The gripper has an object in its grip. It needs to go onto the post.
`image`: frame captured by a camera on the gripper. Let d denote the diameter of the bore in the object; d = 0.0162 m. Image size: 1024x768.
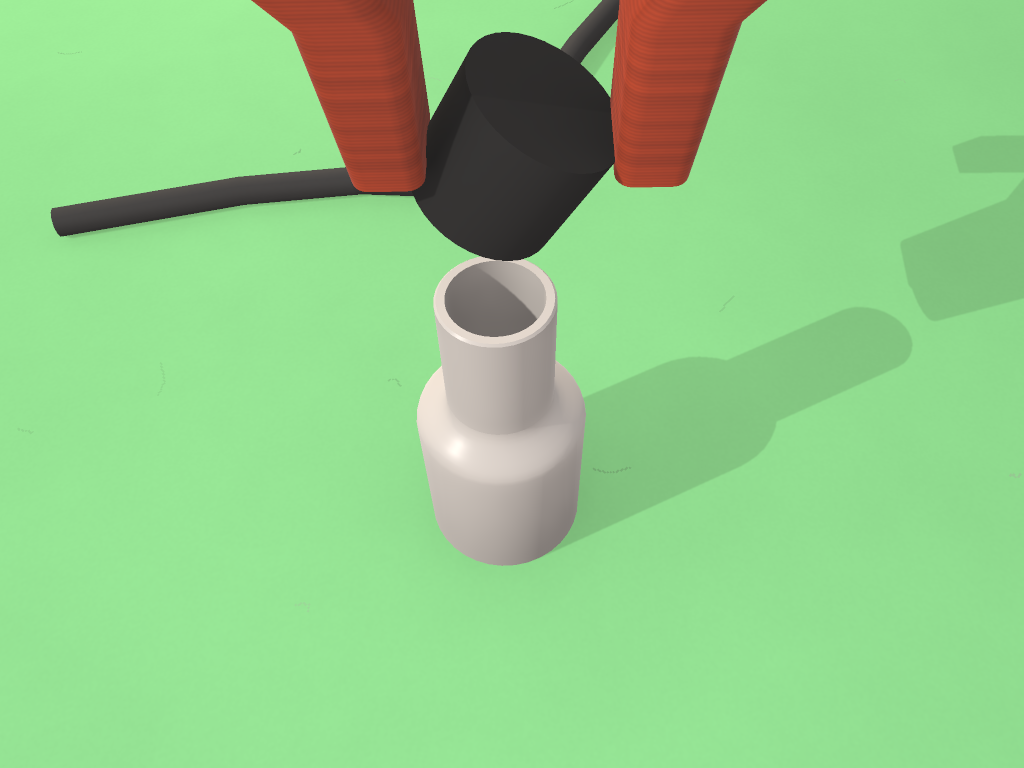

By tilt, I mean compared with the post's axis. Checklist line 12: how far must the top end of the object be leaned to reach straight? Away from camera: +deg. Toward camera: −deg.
7.5°
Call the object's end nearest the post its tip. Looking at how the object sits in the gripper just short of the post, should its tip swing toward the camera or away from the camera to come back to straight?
Its tip should swing 7.5° toward the camera.
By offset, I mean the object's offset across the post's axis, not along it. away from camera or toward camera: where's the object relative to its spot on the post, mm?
away from camera, 6.9 mm
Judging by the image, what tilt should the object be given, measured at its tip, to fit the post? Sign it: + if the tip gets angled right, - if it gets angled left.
28.1°
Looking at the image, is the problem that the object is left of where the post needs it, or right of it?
It's left of it.
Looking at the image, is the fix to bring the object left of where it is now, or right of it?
The fix is to bring it right.
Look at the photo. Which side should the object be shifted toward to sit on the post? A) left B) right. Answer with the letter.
B
